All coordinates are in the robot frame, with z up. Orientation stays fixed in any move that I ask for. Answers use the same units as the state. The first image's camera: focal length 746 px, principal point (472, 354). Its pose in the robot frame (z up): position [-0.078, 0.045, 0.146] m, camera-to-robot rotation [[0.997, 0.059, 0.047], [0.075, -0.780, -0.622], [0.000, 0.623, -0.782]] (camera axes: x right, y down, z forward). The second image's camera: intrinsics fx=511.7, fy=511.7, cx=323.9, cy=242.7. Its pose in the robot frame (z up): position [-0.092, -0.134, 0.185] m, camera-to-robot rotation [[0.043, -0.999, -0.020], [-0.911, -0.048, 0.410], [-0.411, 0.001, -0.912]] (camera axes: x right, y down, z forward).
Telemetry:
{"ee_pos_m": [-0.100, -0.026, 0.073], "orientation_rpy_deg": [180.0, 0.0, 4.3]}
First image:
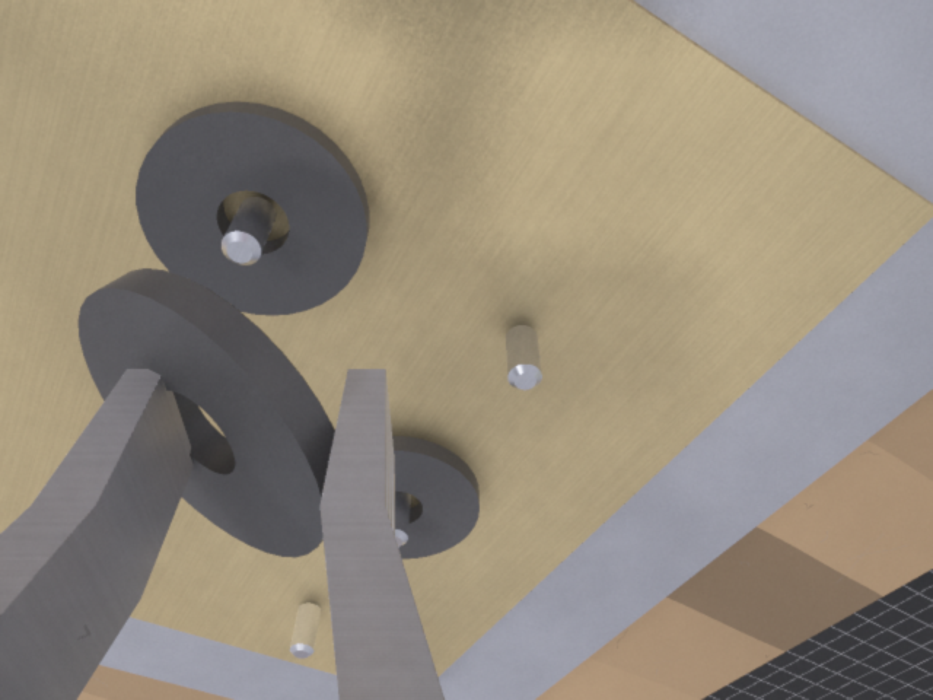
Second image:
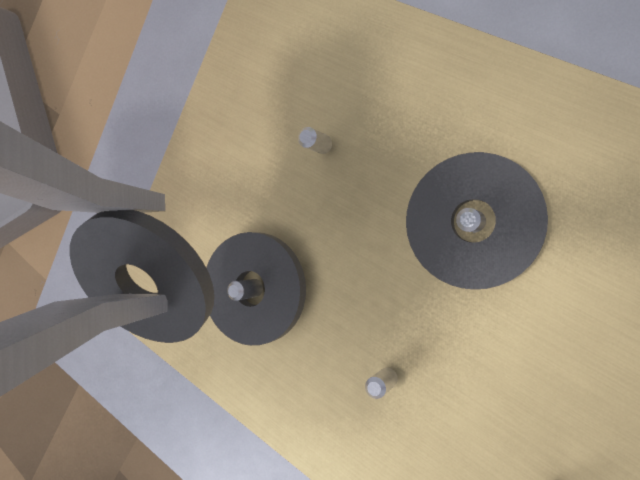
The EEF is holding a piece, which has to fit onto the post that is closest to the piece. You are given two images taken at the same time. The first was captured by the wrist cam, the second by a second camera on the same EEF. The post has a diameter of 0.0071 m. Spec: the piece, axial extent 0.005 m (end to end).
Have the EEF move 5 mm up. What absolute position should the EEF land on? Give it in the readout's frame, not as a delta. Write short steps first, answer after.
Now at [-0.100, -0.026, 0.073]
Move by [0.000, 0.000, 0.005]
x: -0.100 + 0.000 = -0.100
y: -0.026 + 0.000 = -0.026
z: 0.073 + 0.005 = 0.078
Answer: [-0.100, -0.026, 0.078]
